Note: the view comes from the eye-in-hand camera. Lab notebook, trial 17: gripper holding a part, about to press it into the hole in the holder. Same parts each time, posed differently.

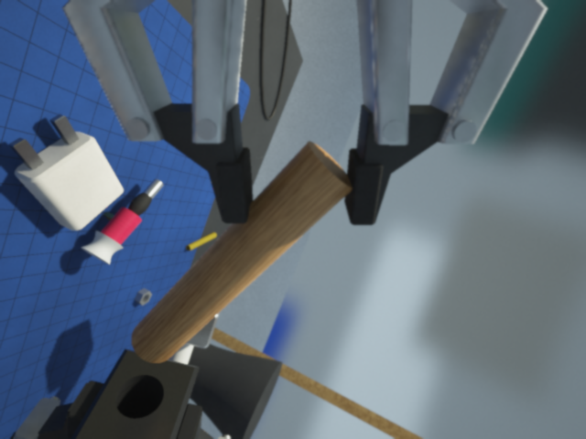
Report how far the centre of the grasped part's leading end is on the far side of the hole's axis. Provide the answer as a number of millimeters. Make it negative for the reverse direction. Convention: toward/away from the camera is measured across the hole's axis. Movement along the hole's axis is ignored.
4
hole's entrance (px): x=140, y=395
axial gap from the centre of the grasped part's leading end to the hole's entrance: 28 mm

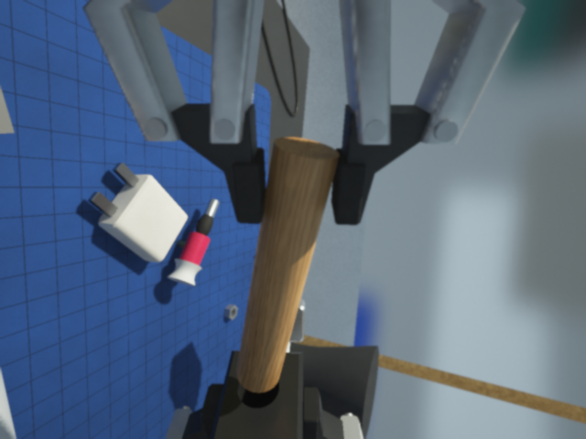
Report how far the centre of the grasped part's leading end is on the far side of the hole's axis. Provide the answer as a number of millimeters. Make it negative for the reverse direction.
-2
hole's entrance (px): x=258, y=387
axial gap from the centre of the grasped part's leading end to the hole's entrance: 13 mm

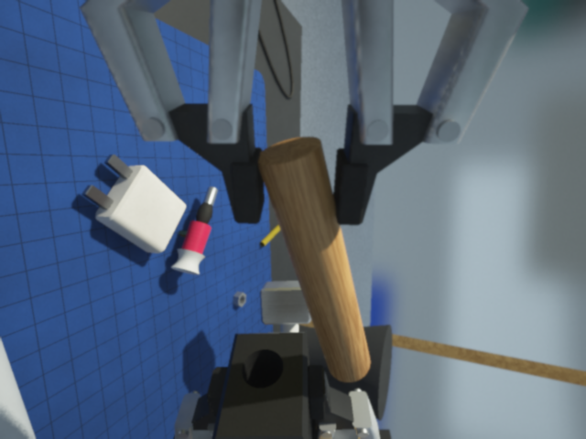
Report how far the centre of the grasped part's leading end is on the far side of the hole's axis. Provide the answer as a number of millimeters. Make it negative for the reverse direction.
-3
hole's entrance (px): x=262, y=367
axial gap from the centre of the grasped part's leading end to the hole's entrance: 3 mm

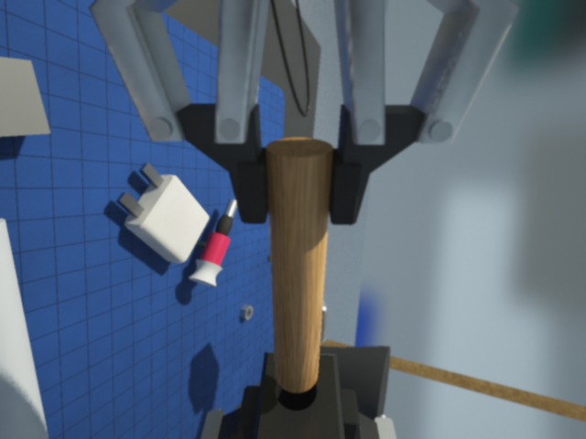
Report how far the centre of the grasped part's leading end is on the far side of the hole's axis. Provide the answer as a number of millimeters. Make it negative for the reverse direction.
0
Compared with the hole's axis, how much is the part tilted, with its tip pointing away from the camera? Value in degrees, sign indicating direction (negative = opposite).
0
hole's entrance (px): x=296, y=389
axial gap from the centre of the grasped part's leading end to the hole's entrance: 11 mm

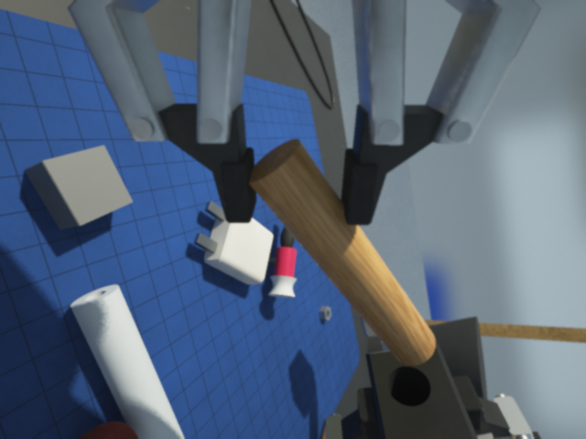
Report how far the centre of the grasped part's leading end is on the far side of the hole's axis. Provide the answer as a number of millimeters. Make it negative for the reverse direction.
2
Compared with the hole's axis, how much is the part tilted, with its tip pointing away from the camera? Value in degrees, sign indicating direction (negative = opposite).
5
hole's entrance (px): x=408, y=385
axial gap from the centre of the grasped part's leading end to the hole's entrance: 25 mm
